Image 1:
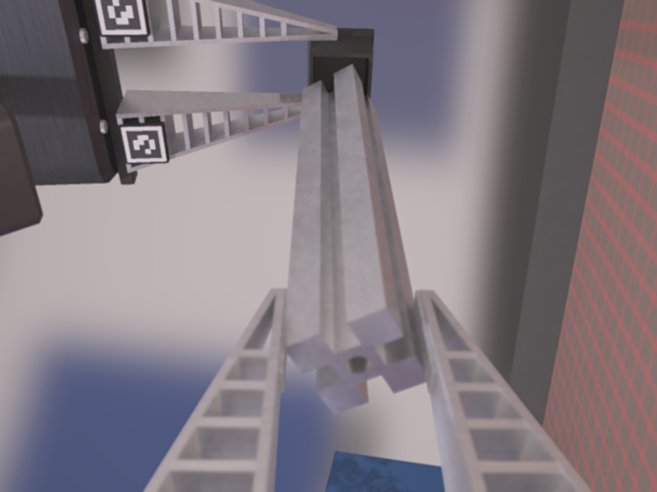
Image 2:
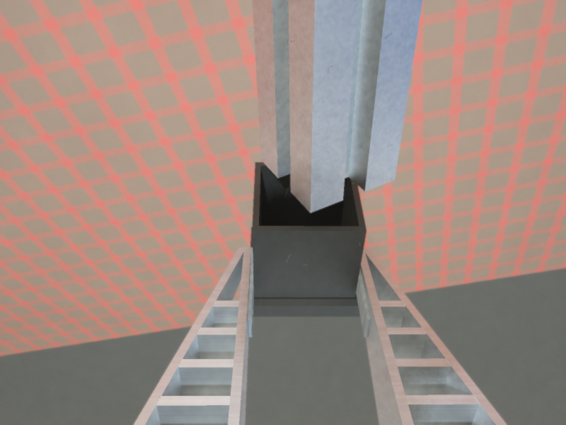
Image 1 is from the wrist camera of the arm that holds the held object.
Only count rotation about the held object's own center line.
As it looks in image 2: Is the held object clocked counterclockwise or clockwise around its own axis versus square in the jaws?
Counterclockwise

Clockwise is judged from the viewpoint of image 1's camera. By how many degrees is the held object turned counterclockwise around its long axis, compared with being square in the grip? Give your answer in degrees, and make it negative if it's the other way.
28.6

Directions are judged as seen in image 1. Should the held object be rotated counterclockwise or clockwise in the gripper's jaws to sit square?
Clockwise

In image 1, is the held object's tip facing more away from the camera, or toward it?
Away
